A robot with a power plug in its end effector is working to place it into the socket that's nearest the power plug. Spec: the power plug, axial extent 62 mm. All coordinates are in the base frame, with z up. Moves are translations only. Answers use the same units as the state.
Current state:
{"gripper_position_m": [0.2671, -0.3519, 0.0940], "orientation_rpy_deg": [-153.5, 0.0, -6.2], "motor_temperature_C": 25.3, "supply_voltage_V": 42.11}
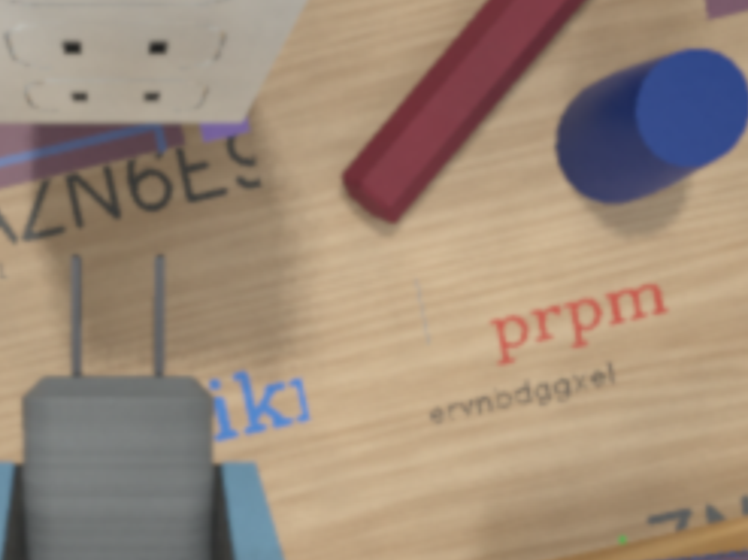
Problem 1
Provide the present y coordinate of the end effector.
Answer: -0.3519
